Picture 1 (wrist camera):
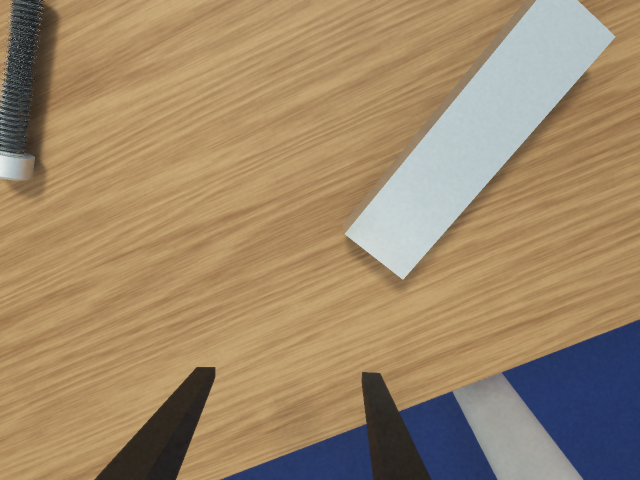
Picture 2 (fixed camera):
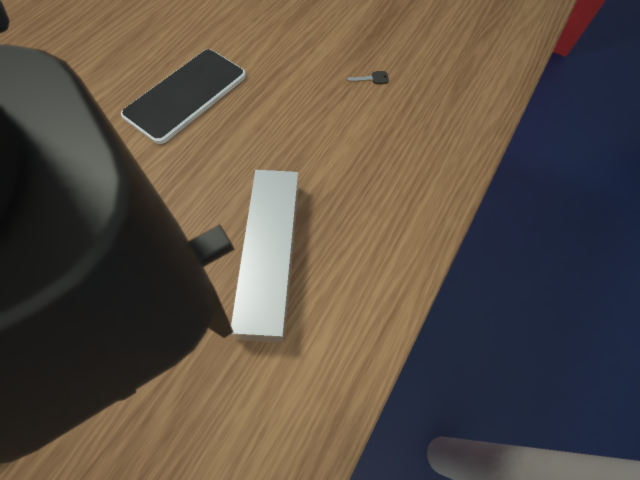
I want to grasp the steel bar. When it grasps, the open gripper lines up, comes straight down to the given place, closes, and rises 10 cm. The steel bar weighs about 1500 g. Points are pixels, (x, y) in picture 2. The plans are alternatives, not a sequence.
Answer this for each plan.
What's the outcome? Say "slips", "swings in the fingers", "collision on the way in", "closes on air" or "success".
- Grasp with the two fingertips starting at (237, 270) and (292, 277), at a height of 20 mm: swings in the fingers
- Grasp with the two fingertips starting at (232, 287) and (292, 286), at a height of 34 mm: closes on air
